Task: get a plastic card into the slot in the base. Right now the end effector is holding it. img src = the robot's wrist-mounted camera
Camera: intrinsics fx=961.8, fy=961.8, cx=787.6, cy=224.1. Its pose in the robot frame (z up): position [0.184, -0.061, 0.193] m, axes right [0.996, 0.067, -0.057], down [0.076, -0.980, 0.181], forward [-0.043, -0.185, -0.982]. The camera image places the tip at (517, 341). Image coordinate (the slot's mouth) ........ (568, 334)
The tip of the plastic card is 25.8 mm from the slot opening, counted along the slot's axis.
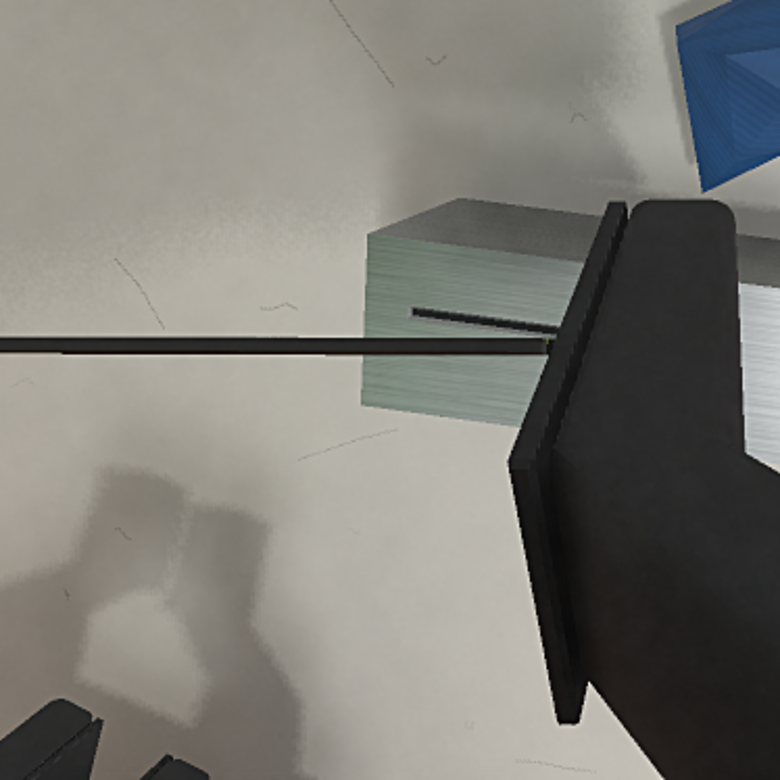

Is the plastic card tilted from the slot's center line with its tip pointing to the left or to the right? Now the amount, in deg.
left, 2°
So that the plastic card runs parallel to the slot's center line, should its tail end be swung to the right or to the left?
left
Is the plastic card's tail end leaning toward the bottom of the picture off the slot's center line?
no
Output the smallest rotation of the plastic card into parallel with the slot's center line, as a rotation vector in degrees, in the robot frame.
[17, -1, 0]
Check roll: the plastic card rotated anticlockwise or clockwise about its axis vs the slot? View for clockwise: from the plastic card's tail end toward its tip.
anticlockwise
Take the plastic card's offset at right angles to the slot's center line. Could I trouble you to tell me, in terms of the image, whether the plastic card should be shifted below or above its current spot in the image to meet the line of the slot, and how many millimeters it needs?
Below, 6.8 mm
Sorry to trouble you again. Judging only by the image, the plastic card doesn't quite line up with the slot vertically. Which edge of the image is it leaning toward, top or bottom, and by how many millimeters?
Top, 6.8 mm
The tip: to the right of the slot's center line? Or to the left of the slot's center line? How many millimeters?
right, 0.3 mm
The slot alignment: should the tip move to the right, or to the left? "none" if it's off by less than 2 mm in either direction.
none
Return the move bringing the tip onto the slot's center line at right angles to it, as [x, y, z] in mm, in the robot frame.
[0.1, -6.8, 0.0]
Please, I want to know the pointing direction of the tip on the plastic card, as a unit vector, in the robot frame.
[-0.02, -0.30, -0.95]
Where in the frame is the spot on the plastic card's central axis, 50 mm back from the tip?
(351, 342)
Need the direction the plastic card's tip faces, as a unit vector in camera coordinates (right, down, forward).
[0.02, 0.12, 0.99]
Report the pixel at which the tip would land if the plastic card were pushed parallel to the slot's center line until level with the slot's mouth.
(568, 294)
